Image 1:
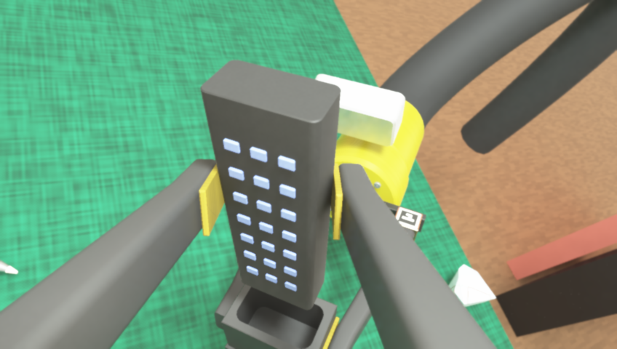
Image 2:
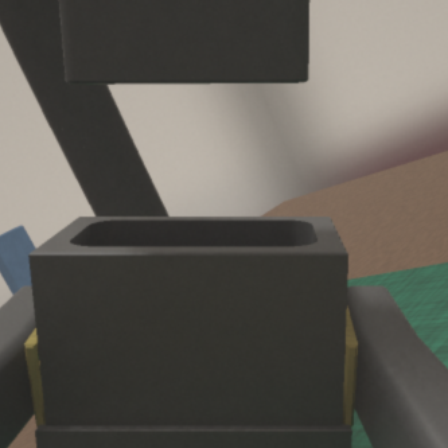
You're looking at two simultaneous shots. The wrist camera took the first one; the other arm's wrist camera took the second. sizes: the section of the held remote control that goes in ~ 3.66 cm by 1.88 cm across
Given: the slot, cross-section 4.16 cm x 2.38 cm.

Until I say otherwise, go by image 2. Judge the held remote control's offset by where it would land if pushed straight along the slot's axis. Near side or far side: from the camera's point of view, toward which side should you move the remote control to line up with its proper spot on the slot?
Far side
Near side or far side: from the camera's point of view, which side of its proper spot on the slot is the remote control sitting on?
Near side
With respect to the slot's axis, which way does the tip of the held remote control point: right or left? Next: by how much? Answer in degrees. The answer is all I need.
0°
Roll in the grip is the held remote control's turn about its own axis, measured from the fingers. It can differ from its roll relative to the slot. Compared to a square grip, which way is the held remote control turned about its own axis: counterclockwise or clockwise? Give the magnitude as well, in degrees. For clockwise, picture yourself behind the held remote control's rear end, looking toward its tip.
clockwise, 22°
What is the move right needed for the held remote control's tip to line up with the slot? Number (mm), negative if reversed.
0
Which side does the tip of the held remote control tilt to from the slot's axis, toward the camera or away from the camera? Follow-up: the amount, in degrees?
toward, 1°
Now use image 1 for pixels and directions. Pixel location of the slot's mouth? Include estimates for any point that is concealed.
(280, 313)
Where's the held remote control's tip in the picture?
(282, 279)
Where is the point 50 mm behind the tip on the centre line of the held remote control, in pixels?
(278, 213)
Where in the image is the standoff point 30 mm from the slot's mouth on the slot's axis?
(277, 283)
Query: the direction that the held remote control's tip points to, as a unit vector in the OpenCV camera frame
[-0.02, 0.70, 0.71]
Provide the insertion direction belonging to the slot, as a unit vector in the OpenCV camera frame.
[-0.02, 0.71, 0.70]
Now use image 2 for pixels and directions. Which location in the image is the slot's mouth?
(197, 232)
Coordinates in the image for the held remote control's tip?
(191, 83)
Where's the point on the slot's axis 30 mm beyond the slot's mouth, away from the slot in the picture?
(192, 51)
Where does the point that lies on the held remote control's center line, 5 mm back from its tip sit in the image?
(190, 49)
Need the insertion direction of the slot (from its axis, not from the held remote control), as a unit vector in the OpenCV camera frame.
[0.00, 0.95, 0.31]
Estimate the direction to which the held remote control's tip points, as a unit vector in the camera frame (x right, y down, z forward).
[0.01, 0.95, 0.30]
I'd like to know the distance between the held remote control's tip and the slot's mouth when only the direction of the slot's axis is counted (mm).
25 mm
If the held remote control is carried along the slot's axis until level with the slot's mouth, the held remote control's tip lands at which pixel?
(196, 237)
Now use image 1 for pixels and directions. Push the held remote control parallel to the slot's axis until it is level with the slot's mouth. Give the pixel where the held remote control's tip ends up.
(284, 304)
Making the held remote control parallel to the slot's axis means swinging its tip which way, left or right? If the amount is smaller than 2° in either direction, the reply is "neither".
neither
